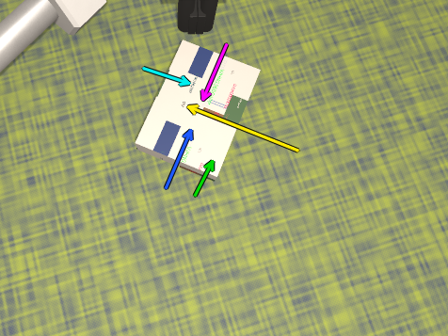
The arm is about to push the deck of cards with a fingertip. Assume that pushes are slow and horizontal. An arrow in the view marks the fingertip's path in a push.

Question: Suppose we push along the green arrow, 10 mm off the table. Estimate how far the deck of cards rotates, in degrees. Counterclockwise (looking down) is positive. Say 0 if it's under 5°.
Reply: 14
